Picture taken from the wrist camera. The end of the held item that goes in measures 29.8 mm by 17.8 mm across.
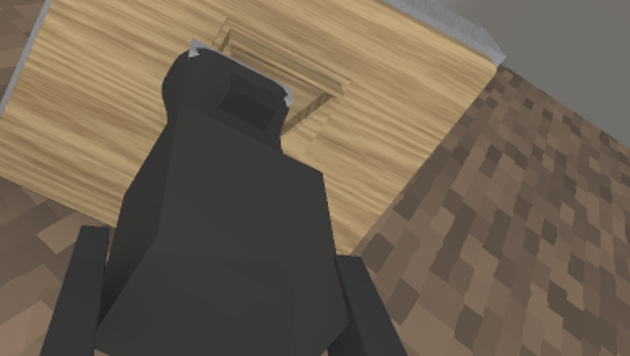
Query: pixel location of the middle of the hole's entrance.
(267, 100)
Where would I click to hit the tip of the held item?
(225, 87)
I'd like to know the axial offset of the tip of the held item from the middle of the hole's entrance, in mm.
1 mm
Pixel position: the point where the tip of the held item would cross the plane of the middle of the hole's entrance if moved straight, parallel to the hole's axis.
(225, 85)
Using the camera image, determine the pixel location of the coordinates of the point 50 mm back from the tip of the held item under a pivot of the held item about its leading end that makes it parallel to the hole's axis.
(220, 197)
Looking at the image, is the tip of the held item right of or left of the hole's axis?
left
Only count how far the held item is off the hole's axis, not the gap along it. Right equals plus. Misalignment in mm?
-11 mm
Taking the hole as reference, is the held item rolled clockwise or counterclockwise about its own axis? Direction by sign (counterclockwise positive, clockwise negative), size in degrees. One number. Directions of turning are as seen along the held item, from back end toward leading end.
-1
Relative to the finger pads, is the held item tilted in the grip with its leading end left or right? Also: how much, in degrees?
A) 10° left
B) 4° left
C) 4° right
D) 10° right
C
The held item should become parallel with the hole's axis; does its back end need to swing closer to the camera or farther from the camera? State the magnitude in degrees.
0°
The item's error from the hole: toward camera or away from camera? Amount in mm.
Toward camera, 4 mm.
